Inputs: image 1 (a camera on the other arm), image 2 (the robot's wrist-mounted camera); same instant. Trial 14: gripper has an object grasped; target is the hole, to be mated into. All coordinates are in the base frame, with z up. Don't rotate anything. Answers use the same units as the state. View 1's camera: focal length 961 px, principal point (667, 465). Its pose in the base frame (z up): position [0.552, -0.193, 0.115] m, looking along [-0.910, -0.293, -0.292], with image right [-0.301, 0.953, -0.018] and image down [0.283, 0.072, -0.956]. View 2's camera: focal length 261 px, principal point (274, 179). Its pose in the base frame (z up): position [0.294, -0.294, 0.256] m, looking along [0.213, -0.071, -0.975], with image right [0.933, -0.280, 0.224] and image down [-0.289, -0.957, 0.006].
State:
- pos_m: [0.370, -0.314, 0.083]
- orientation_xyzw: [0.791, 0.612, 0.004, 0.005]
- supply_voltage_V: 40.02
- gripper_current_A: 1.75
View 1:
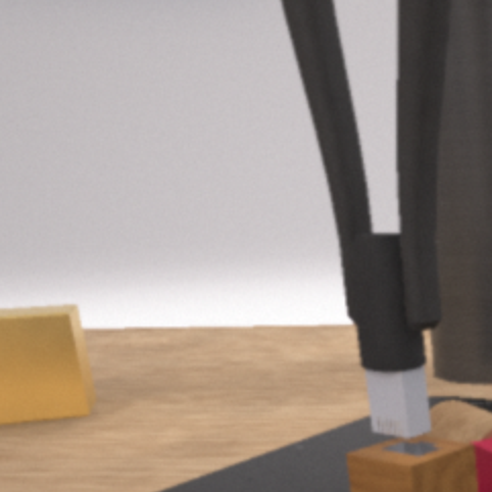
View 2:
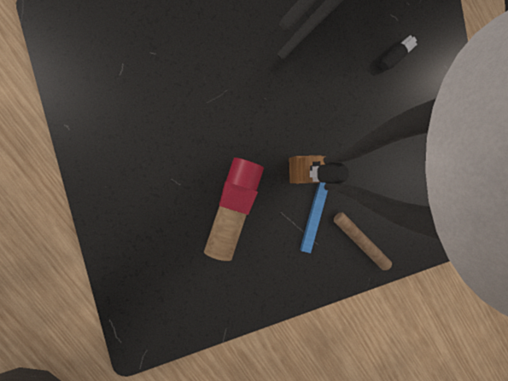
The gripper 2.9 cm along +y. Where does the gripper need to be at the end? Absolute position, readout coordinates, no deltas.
[0.370, -0.285, 0.083]
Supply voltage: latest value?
40.02 V
